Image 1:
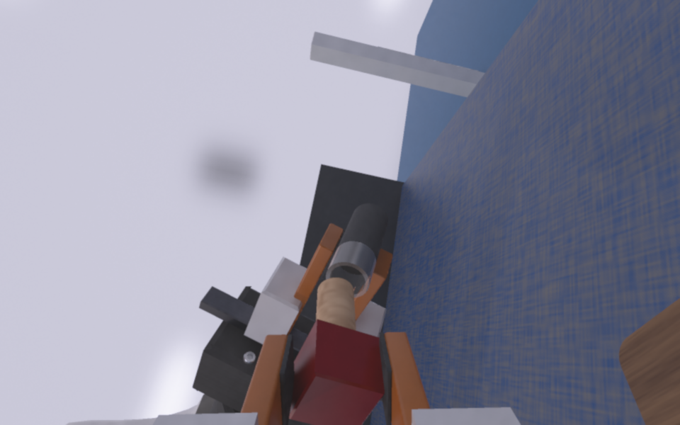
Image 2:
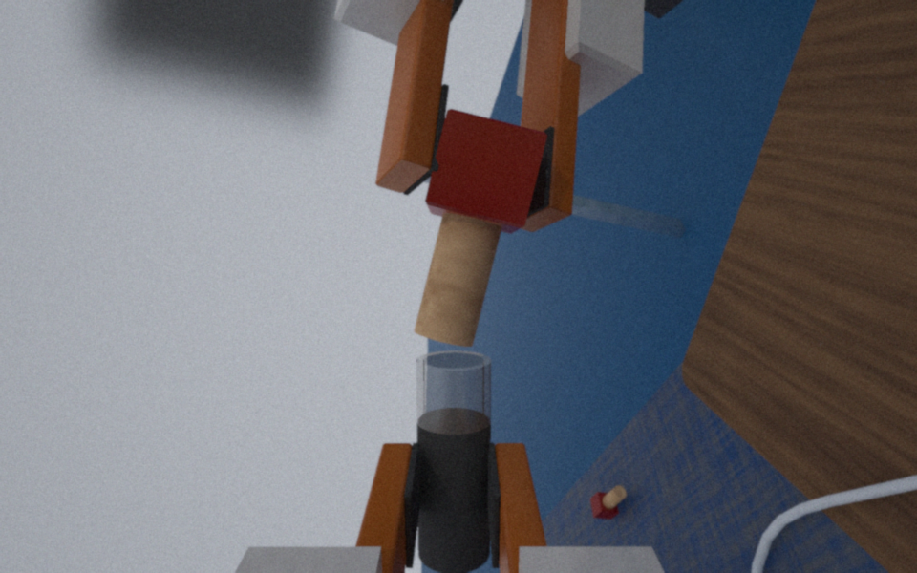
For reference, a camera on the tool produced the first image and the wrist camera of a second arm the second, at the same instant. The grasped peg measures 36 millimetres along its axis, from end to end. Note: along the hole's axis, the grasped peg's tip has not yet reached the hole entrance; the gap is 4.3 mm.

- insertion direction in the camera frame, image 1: [0.24, -0.48, 0.84]
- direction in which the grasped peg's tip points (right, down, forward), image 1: [-0.01, -0.50, 0.87]
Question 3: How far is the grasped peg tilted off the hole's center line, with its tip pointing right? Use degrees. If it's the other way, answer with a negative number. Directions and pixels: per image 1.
-14.5
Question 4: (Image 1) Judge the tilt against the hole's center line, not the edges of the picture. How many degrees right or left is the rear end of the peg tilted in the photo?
14.5° right.
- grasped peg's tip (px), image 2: (443,338)
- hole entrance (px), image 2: (453,360)
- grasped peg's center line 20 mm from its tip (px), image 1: (335,347)
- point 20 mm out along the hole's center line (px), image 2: (453,245)
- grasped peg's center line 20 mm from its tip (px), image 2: (471,223)
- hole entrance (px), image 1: (347,280)
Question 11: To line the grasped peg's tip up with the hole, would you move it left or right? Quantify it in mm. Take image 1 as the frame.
2.0 mm right
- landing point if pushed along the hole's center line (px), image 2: (443,363)
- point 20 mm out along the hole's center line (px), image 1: (328,330)
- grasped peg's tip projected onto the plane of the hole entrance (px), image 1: (339,282)
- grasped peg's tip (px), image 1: (335,291)
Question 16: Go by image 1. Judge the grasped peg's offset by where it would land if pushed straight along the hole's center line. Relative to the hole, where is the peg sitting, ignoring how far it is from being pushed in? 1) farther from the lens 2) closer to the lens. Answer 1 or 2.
1
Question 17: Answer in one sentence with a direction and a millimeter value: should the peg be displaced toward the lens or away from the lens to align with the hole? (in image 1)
It should be displaced 1.8 mm toward the lens.
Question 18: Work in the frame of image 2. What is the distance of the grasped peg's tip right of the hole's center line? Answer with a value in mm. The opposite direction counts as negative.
-1.8
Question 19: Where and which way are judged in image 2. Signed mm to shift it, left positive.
-1.8 mm
